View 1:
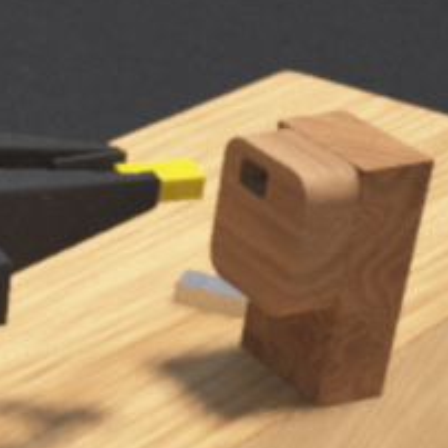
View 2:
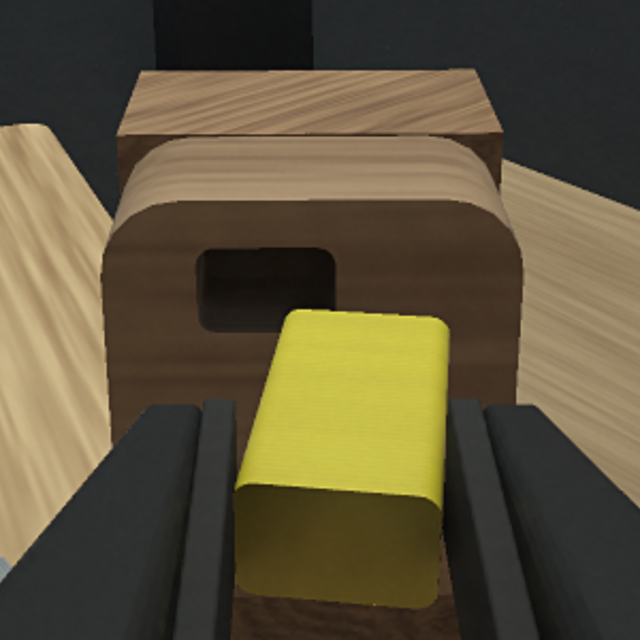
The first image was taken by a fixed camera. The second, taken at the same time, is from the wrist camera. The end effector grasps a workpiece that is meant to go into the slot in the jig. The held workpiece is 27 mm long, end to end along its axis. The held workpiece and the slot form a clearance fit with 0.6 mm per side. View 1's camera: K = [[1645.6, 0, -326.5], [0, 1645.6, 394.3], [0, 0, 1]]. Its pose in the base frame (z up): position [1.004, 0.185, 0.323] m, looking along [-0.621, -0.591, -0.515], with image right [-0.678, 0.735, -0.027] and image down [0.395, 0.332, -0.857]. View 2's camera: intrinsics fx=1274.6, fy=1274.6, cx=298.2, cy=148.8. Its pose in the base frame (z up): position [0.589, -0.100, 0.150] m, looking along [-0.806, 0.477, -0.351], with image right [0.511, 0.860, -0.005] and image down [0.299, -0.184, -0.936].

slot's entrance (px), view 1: [253, 178]
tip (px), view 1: [194, 178]
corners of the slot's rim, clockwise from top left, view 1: [242, 155], [269, 172], [264, 201], [238, 183]
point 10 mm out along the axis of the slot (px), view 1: [228, 182]
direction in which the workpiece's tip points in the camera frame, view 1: [0.99, -0.10, 0.12]
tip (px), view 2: [365, 360]
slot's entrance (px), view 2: [266, 290]
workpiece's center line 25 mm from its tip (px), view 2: [338, 529]
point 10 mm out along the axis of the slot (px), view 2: [264, 332]
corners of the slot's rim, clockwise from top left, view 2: [194, 248], [336, 247], [335, 331], [197, 332]
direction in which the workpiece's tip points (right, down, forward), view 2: [0.13, -0.34, 0.93]
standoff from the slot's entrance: 31.0 mm
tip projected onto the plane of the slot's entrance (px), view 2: [351, 223]
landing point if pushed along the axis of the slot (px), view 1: [273, 166]
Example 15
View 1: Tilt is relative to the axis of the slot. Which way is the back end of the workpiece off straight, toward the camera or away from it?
Away from the camera, by 7°.
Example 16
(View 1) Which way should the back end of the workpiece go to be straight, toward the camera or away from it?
Toward the camera, by 7°.
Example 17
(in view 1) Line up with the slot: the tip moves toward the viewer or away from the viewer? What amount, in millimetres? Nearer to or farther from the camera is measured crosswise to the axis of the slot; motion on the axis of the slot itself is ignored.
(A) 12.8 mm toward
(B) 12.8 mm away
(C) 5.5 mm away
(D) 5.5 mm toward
B
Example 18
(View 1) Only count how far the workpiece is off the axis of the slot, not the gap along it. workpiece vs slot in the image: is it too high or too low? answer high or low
high
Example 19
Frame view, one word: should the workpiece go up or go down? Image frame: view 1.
down
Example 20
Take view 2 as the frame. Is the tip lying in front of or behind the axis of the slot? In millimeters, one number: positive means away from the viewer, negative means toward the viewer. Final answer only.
-8.3
